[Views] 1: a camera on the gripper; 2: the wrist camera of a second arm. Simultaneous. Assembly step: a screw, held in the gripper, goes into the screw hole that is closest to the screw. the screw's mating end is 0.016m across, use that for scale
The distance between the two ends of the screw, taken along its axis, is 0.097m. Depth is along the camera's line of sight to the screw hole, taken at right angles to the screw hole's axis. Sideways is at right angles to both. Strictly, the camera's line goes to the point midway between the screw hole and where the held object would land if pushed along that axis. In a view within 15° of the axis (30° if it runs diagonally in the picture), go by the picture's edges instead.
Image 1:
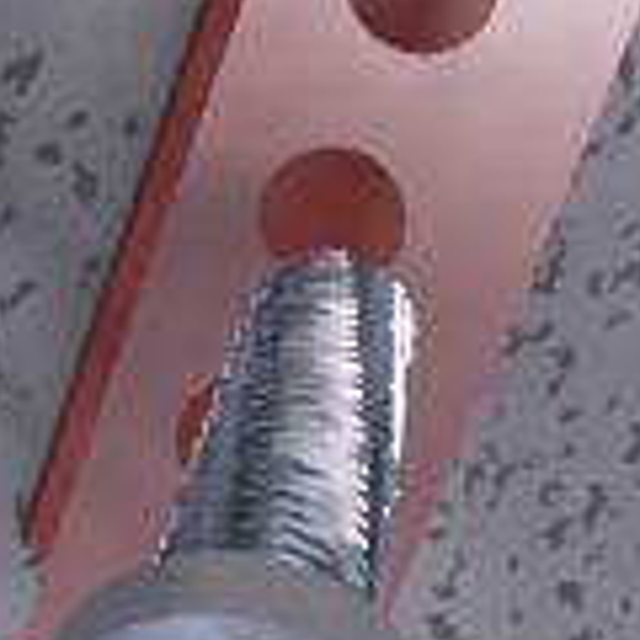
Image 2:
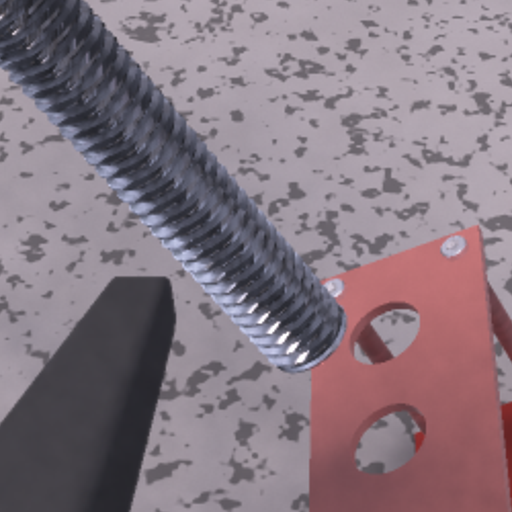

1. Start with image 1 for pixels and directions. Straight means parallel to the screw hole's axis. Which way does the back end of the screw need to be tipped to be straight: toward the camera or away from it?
The back end needs to be tipped away from the camera.
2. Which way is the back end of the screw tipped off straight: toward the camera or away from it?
The back end is tipped toward the camera.
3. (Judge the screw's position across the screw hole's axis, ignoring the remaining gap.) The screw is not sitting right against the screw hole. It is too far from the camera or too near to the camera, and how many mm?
Too far from the camera, by 2 mm.
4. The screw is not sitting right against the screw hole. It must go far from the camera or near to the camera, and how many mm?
Near to the camera, by 2 mm.
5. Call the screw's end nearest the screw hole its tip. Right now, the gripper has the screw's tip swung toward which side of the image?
Right
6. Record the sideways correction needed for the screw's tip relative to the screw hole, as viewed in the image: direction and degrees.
Left, 3°
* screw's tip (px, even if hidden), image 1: (329, 325)
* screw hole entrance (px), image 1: (331, 218)
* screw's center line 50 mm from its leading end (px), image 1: (285, 517)
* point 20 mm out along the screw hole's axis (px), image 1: (330, 270)
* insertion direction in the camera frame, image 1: [0.05, -0.44, 0.90]
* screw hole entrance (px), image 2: (387, 438)
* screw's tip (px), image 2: (310, 339)
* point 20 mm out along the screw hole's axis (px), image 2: (341, 376)
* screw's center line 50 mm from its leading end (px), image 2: (142, 147)
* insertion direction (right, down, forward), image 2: [0.39, 0.64, 0.66]
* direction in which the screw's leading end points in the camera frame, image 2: [0.45, 0.63, 0.64]
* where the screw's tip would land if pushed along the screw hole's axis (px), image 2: (390, 443)
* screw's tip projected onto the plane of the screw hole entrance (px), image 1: (331, 232)
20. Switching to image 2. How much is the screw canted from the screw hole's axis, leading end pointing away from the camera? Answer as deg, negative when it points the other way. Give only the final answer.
-2
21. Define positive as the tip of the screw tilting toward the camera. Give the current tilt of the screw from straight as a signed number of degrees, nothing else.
2
